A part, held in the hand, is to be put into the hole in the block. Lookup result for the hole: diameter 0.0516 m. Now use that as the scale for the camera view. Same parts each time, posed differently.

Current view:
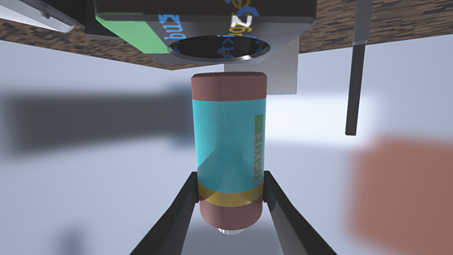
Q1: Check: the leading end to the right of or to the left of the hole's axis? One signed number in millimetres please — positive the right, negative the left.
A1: 5
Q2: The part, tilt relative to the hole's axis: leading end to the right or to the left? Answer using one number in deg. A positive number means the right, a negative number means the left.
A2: 0
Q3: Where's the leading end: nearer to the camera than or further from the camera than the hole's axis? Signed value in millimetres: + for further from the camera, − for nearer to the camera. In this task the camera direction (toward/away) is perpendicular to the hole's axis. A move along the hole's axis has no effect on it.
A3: -1
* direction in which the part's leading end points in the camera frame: [-0.02, -0.97, -0.25]

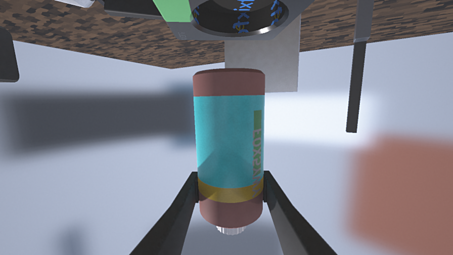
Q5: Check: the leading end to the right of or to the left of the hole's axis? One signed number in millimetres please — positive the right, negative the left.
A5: -6
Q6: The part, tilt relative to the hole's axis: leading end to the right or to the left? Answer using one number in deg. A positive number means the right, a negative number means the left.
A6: 0
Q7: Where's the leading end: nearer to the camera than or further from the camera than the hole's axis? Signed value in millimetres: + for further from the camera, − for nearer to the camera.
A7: -3
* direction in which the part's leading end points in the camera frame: [-0.02, -0.98, -0.18]

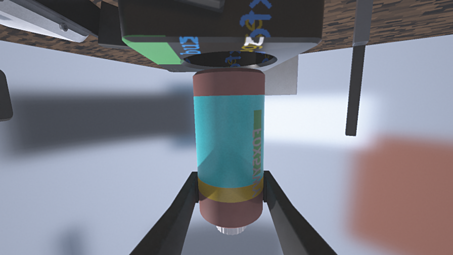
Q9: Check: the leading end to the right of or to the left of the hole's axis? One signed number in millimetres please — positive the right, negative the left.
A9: 0
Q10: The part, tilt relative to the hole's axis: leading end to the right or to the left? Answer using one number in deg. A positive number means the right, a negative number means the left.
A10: 0
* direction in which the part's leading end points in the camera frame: [-0.02, -0.98, -0.18]
